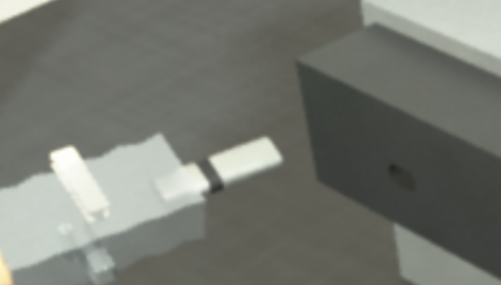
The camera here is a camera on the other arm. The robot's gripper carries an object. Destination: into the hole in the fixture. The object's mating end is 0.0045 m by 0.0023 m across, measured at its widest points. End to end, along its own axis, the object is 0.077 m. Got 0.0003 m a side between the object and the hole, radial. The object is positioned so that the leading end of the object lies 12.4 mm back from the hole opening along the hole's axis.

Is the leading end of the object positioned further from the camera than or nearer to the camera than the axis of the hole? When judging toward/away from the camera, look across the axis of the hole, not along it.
further

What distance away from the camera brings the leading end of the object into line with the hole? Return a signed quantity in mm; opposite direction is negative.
-3.1

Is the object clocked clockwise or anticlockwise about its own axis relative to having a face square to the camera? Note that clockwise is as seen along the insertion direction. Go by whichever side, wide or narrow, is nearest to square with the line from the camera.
anticlockwise

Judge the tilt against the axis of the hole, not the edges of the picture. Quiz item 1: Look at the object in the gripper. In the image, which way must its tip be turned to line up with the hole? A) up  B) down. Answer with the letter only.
A

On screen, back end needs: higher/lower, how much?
Lower, 7°

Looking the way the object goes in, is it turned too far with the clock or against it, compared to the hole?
With it

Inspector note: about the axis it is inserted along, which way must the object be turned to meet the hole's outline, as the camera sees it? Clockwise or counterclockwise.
counterclockwise

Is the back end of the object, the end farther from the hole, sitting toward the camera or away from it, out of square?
Away from it

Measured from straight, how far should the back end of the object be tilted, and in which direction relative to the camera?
6°, toward the camera

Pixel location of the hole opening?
(402,177)

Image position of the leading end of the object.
(273,152)

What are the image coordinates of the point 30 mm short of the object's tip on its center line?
(31,240)

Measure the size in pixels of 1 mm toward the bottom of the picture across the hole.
8.0

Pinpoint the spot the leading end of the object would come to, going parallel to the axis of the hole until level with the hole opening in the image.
(352,112)
